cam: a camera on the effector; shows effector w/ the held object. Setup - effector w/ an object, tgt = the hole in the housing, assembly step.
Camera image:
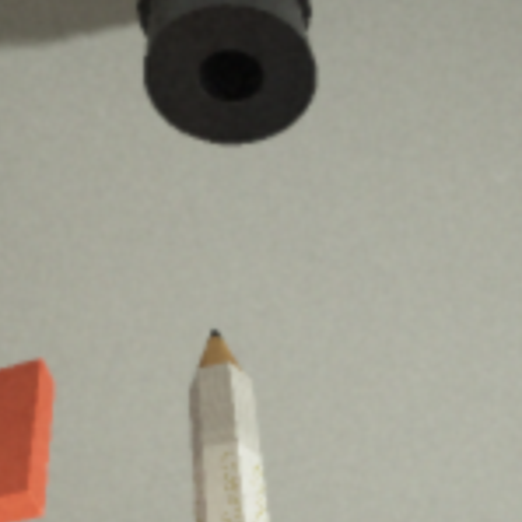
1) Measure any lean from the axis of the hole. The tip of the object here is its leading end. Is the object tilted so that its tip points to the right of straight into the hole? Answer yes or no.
no

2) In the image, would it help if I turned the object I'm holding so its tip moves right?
Yes

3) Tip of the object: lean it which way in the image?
Right

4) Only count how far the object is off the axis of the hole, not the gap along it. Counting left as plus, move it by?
-3.3 mm

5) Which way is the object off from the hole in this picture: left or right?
left

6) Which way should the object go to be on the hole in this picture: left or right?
right

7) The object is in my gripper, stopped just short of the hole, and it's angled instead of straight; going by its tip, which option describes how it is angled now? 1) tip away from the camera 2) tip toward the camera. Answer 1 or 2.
1

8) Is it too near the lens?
No

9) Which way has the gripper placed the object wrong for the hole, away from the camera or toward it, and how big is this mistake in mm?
Away from the camera, 25.4 mm.
